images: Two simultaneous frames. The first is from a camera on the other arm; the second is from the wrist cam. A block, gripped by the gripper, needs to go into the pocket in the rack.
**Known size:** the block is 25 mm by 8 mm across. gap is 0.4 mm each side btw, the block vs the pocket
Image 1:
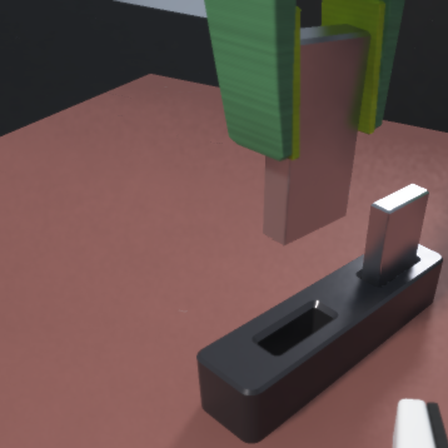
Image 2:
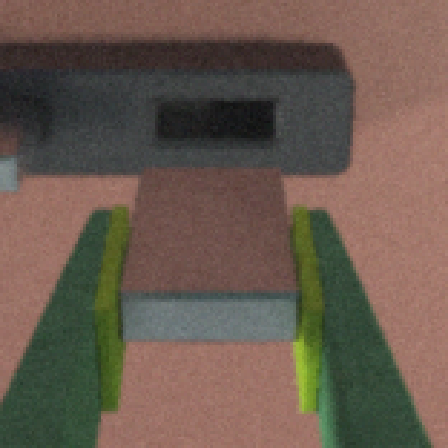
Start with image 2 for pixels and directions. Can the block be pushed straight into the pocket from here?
No. Tilt the block's tail end 2 deg farther from the camera, pivoting on its tip. Move the block 0.5 mm right and 1.0 mm farther from the camera. Then push it straight in.
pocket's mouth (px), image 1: (296, 326)
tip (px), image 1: (306, 226)
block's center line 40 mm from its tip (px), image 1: (319, 72)
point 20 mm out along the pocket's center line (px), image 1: (299, 273)
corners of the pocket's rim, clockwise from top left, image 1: (255, 339), (314, 302), (334, 314), (277, 353)
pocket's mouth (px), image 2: (214, 122)
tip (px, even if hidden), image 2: (211, 186)
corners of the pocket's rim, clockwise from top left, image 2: (153, 102), (276, 102), (275, 141), (154, 141)
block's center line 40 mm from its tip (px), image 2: (209, 290)
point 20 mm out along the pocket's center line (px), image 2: (214, 158)
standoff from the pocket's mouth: 35.8 mm
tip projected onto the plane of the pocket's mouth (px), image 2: (212, 117)
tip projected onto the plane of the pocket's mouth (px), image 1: (300, 327)
